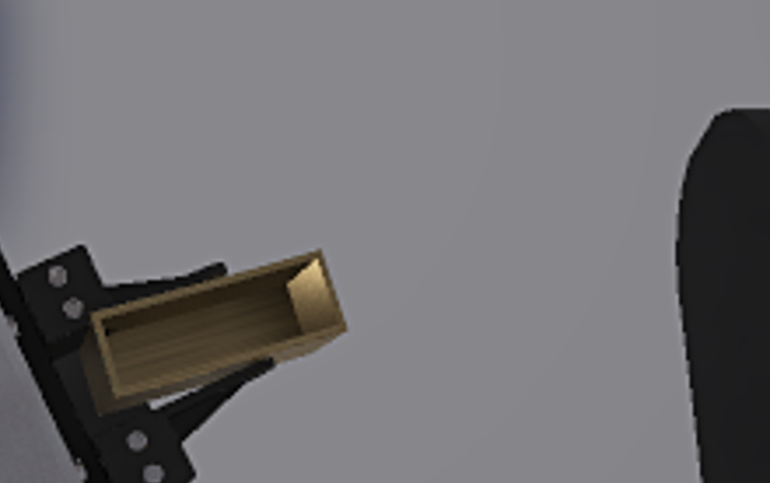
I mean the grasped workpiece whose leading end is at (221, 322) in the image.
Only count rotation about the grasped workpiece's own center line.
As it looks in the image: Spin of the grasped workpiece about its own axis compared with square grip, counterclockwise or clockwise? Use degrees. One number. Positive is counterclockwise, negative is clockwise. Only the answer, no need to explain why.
-8
